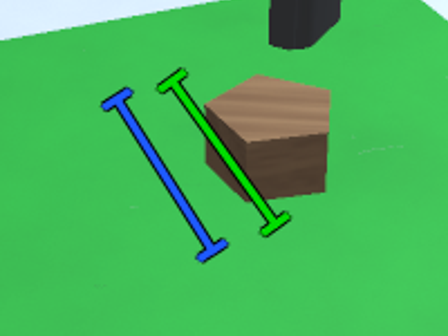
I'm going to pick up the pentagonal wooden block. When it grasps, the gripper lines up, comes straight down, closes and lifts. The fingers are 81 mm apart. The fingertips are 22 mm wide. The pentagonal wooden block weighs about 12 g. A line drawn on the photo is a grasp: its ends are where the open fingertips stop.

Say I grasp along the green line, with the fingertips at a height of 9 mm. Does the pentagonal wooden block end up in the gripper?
Yes
